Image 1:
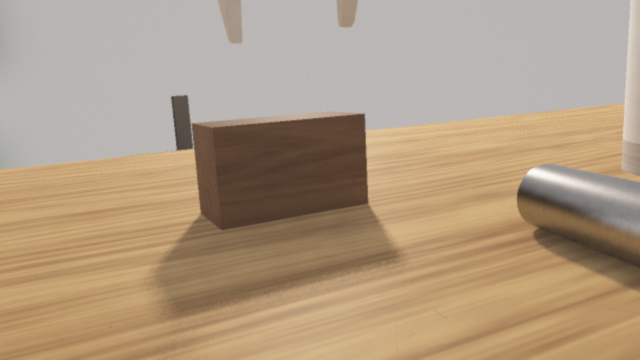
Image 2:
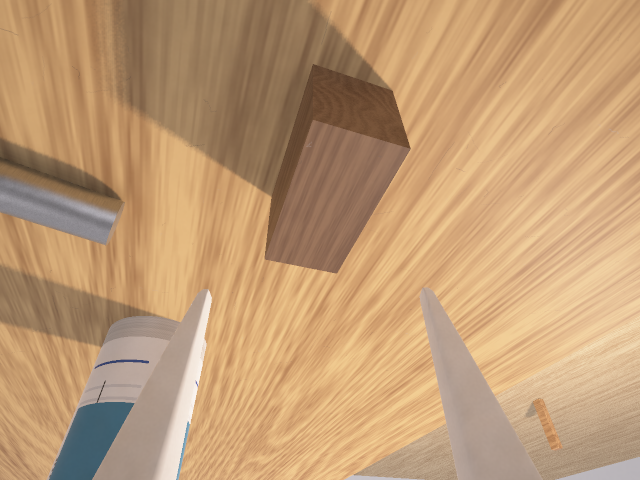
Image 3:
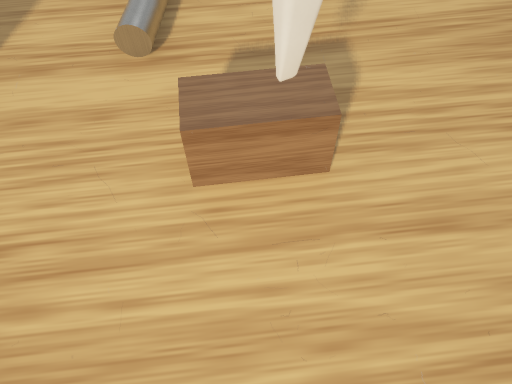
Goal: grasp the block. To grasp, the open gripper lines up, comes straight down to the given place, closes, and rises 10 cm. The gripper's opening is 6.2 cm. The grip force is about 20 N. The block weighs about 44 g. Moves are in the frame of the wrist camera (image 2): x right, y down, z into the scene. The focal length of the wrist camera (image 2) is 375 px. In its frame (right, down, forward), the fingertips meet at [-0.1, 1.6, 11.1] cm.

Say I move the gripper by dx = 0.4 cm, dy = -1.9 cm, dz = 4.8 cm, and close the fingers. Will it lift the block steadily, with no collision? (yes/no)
yes
